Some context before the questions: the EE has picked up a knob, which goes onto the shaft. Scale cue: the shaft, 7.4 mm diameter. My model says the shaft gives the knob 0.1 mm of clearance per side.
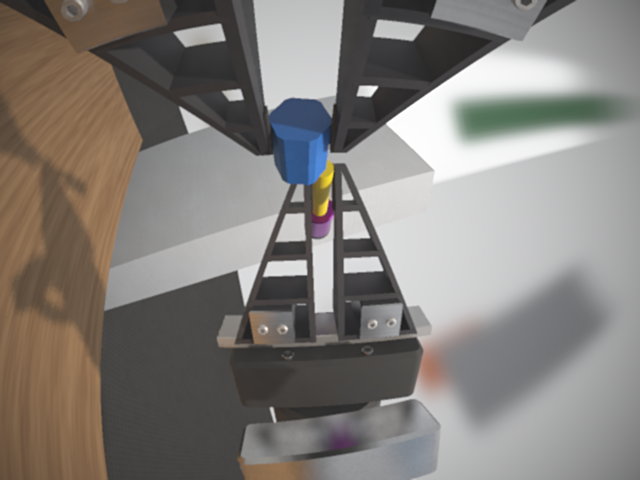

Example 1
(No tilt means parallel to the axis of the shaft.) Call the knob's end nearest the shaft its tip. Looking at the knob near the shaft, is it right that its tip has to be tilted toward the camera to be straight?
No
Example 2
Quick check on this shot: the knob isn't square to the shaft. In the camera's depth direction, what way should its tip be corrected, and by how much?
Away from the camera, 6°
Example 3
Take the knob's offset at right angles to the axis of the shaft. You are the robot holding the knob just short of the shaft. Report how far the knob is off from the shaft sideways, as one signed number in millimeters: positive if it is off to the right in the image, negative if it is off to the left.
-8 mm
